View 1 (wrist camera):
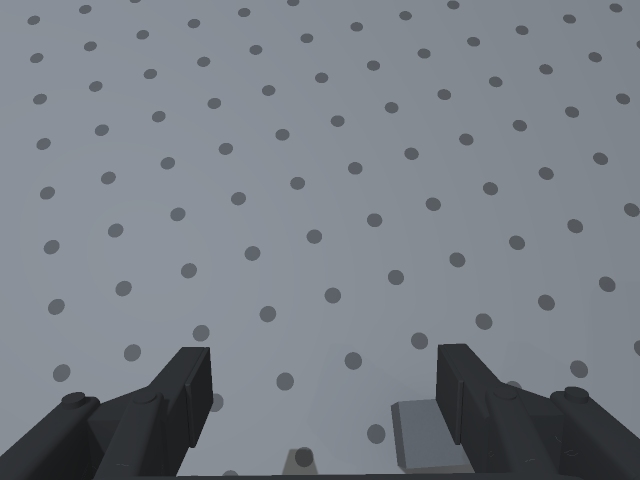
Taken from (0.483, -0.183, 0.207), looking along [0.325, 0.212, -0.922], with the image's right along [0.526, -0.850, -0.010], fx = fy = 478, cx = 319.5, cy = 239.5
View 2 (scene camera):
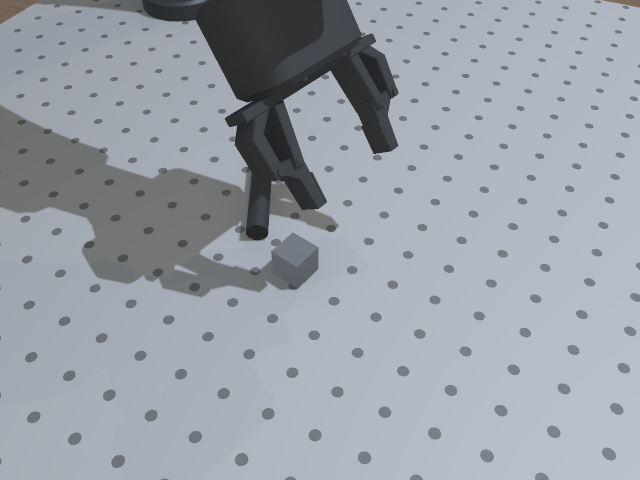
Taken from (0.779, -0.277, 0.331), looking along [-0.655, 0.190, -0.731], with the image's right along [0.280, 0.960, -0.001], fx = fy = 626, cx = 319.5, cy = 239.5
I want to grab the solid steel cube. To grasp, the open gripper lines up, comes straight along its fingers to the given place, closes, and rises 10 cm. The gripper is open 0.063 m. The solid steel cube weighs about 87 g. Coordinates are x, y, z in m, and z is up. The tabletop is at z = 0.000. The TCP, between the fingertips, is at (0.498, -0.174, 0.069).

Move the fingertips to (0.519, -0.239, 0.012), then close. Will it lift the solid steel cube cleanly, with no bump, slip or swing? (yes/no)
no

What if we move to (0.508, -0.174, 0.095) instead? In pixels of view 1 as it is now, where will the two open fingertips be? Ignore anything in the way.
(213, 325) and (477, 322)

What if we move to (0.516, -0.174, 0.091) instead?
(236, 300) and (487, 296)

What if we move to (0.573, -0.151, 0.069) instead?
(288, 145) and (473, 142)

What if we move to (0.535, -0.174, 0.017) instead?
(295, 310) and (450, 308)
